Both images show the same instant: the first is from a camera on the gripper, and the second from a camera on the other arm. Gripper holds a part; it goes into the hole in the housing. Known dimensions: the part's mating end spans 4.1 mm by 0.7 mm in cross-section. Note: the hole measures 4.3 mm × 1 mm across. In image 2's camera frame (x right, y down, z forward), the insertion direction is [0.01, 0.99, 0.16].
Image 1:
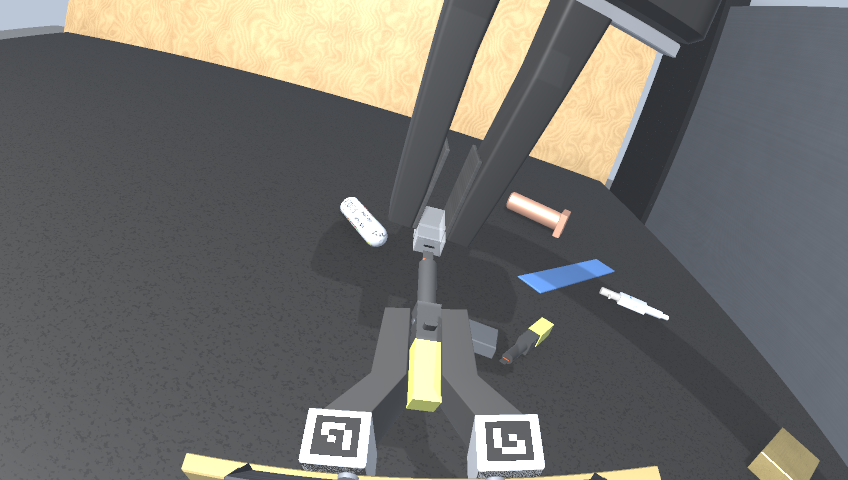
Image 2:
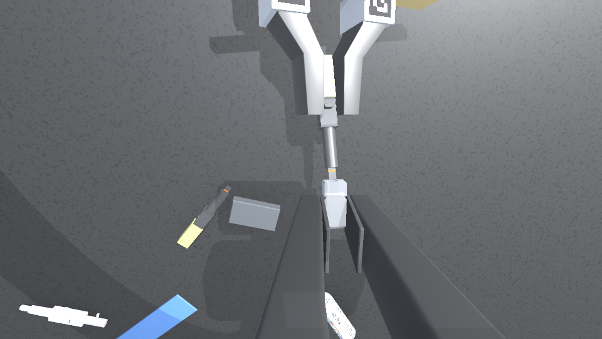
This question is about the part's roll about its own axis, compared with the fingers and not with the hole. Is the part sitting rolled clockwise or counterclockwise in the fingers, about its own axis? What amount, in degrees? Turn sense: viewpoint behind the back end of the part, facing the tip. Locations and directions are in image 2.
Clockwise, 14°
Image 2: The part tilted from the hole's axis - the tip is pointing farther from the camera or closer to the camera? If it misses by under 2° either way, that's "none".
Closer
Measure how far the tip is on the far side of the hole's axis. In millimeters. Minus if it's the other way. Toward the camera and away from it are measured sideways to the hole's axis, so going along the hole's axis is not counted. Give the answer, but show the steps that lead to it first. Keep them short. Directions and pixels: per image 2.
Image 2: tip at [332, 179], hole at [334, 180]
Image 1: tip at [428, 251], hole at [429, 246]
Let g be the gap along the axis, d the offset away from image 2's camera, and s the offset to the right in image 2
s ≈ -0.8 mm
In image 2 it looks 0.7 mm out along the axis: 0.98 g + 0.2 d = 0.7
In image 1 it looks 2.0 mm out along the axis: 0.6 g + 0.71 d - 0.37 s = 2.0
Solving: g = 0.3 mm, d = 2.2 mm
=> 2.2
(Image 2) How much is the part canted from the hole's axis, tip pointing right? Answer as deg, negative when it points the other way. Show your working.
Tip at [332, 179]
30 mm back along its center line: [327, 120]
If it were straight, that would be at [332, 118]
The difference has a component of 5.9 px left
At about 2.02 px/mm, that's 5.9 / 2.02 = 2.9 mm
Its back end leans asin(2.9 / 30) = 6° that way, so its tip points right
=> 6
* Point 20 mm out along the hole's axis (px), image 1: [428, 281]
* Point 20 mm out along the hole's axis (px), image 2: [334, 140]
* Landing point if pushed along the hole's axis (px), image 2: [332, 179]
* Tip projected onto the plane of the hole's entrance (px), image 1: [428, 251]
